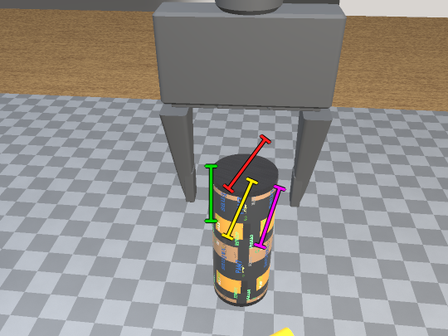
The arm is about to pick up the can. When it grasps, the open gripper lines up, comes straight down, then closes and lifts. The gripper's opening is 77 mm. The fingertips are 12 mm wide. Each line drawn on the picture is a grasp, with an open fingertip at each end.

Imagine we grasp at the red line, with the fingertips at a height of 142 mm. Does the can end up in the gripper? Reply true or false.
false
